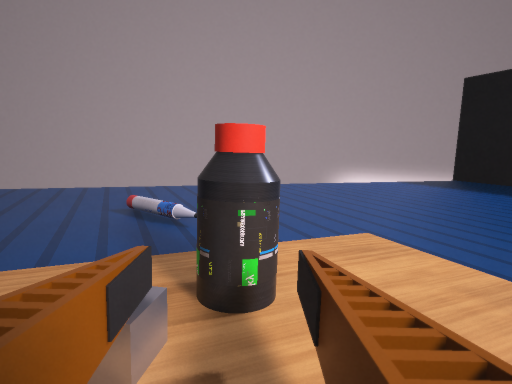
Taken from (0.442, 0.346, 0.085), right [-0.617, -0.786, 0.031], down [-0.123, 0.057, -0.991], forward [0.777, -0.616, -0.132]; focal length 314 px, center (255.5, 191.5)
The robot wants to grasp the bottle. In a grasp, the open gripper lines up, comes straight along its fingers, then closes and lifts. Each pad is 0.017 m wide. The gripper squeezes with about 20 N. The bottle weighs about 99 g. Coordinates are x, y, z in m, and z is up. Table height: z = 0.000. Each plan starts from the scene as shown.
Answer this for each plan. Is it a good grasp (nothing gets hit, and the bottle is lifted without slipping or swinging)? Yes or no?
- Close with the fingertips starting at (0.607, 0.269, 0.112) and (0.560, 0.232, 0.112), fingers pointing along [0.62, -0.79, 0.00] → No
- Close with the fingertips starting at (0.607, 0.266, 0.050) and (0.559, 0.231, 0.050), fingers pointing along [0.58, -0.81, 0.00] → Yes
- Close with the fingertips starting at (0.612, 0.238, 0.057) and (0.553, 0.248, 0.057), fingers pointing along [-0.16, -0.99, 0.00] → Yes
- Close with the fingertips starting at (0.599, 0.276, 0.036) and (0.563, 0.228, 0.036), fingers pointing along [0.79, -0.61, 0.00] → No
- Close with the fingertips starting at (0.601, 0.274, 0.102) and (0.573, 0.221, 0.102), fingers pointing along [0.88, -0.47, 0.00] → Yes
